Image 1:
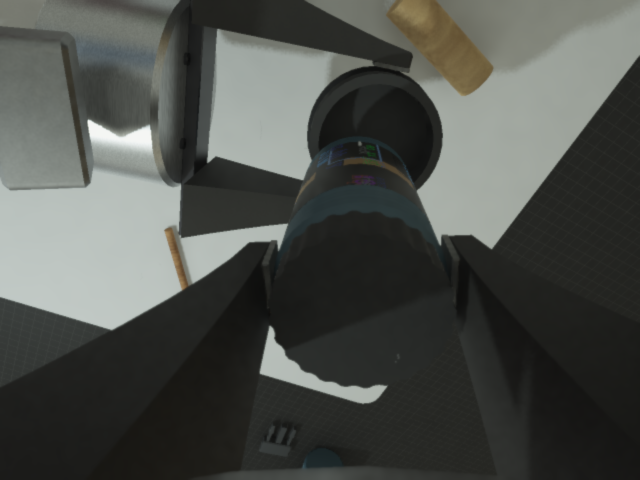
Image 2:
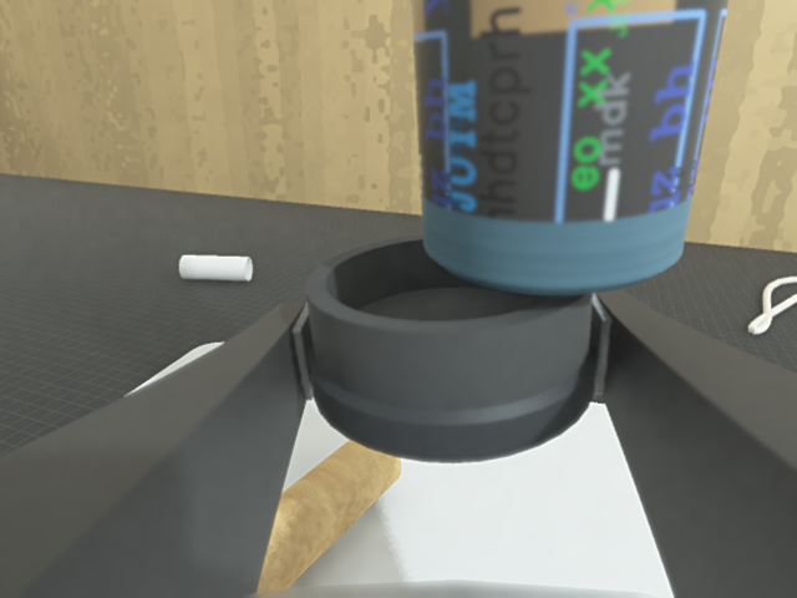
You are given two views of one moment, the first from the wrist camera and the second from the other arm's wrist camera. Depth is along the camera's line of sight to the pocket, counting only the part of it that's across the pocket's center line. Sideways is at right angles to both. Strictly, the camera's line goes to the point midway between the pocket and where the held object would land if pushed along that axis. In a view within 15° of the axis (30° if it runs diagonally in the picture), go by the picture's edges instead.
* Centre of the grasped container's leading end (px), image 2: [544, 247]

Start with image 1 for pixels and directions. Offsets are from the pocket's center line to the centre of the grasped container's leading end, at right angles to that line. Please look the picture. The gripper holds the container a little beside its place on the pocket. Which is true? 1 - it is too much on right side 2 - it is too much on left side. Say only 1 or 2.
2

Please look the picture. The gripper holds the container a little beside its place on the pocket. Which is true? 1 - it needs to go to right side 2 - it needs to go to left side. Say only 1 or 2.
1
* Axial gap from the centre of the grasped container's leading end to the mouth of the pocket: 5.1 mm

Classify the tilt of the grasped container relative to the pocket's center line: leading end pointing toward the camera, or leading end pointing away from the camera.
Away

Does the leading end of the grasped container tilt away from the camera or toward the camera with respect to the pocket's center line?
Away
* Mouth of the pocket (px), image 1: [375, 145]
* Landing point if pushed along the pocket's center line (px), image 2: [543, 274]
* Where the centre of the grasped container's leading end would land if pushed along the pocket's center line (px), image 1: [355, 184]
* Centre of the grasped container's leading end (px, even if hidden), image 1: [356, 188]
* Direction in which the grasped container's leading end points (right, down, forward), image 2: [0.07, 0.90, 0.44]

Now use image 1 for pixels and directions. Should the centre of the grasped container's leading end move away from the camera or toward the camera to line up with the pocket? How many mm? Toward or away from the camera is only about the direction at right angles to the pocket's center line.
Toward, 13.0 mm

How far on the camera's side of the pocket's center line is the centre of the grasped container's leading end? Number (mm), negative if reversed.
-13.0
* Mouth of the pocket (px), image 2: [445, 270]
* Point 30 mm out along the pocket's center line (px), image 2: [439, 105]

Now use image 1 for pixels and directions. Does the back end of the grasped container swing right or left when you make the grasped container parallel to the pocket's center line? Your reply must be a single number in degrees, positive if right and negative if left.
3.2
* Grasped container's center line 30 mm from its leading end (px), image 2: [555, 63]
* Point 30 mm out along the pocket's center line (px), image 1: [385, 165]

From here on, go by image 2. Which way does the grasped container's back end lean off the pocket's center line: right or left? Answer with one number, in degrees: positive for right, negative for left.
0.7

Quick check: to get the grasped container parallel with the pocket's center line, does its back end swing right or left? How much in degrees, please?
Left, 0.7°

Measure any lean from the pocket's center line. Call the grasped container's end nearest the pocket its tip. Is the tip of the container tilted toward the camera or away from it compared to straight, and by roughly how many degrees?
Away from the camera, 3.5°

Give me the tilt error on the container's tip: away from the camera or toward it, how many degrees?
Away from the camera, 3.5°

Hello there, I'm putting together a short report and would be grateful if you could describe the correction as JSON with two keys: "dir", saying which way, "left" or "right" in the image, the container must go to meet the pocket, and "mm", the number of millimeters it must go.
{"dir": "left", "mm": 18.2}

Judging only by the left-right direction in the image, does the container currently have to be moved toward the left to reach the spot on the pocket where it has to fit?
Yes
